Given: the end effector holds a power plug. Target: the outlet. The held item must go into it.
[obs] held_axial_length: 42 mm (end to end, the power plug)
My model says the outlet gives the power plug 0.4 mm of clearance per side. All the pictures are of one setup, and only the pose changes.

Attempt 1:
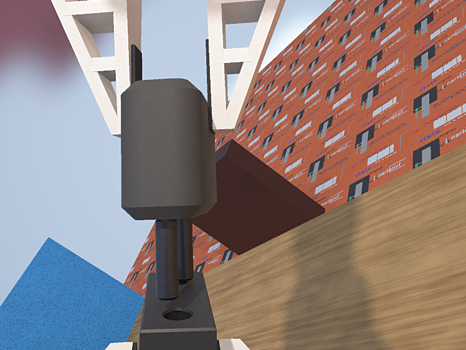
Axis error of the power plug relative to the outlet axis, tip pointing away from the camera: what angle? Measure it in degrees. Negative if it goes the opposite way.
-8
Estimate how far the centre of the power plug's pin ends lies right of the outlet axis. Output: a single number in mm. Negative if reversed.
0.0
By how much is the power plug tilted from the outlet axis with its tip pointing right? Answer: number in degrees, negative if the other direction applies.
2

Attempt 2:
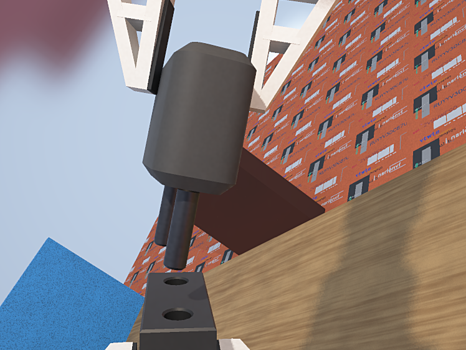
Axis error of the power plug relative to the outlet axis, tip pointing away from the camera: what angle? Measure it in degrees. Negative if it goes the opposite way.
-3
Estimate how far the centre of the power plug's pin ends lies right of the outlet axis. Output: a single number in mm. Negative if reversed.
-2.0
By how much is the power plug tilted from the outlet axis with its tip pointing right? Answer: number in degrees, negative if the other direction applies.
-10

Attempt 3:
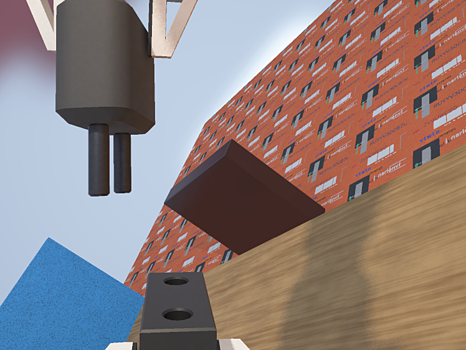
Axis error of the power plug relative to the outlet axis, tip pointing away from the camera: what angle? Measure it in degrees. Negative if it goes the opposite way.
-6
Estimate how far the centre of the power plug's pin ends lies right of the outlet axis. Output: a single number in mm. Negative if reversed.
-14.4
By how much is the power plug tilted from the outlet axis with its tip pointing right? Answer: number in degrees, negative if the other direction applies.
1

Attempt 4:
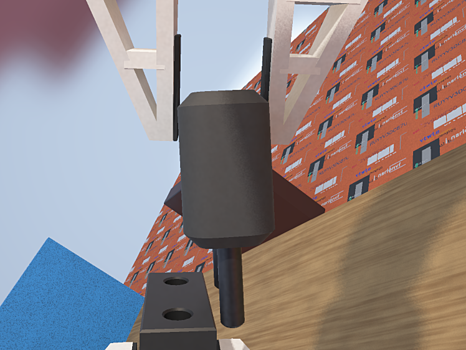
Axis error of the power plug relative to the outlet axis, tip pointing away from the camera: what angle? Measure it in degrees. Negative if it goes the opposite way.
0
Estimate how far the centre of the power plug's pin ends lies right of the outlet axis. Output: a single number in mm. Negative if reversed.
10.6
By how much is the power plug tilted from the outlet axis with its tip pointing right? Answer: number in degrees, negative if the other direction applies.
3
